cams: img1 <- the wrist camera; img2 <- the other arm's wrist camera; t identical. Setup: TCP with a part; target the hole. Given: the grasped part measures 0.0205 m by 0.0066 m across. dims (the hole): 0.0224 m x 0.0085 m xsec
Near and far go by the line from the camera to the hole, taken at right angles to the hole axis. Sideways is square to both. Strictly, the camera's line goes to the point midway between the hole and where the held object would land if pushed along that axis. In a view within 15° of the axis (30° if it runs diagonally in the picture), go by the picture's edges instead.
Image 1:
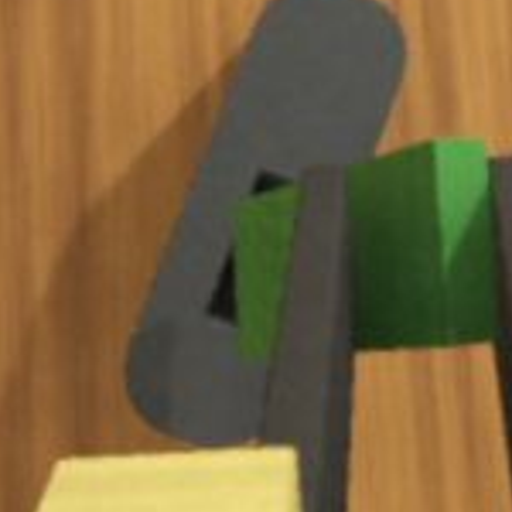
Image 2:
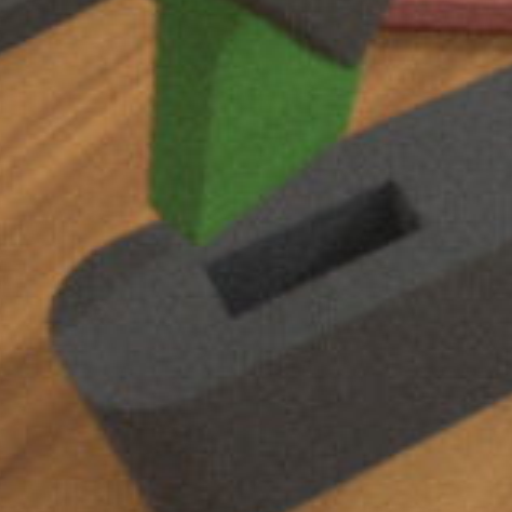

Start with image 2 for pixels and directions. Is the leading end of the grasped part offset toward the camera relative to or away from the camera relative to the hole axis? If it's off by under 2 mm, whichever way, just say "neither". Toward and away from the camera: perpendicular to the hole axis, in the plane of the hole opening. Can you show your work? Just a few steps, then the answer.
Tip at (250, 168), hole at (312, 244)
Gap along the axis ≈ 14.3 mm
Pushed straight in, it lands at (282, 257)
Its miss has a component of 3.0 px toward the camera
Scale that way ≈ 6.99 px/mm
Offset = 3.0 / 6.99 = 0.4 mm
Answer: neither

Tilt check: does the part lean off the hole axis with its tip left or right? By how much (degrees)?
15° left

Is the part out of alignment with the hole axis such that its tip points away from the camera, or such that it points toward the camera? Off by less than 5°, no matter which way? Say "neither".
away

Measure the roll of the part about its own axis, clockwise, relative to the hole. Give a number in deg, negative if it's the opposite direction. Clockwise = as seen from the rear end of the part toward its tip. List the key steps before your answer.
Across its tip, its midline runs from (226, 146) to (274, 189)
Matched to the hole, that would run from (237, 141) to (263, 194)
So it's rolled about 22° counterclockwise
Answer: -22
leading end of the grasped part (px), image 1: (257, 279)
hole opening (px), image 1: (259, 252)
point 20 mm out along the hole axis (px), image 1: (271, 255)
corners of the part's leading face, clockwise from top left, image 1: (231, 203), (275, 202), (283, 355), (238, 360)
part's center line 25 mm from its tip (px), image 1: (346, 262)
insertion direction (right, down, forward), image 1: [-0.23, 0.17, 0.96]
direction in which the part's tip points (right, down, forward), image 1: [-0.55, 0.26, 0.80]
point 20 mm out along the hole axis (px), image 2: (270, 114)
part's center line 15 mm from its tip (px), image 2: (264, 78)
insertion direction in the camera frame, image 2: [0.05, 0.64, 0.76]
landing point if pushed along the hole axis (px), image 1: (250, 275)

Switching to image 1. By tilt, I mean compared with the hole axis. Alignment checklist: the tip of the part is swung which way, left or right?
left

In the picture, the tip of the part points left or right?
left
